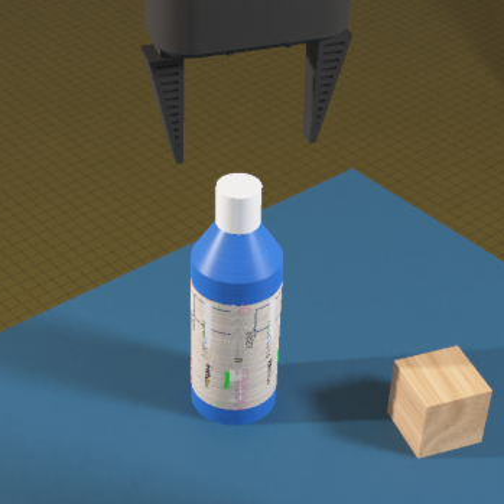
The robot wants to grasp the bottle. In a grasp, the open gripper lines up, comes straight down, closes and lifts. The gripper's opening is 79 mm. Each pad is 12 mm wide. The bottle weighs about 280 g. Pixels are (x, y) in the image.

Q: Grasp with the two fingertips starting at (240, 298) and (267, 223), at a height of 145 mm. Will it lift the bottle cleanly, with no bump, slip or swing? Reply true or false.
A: false
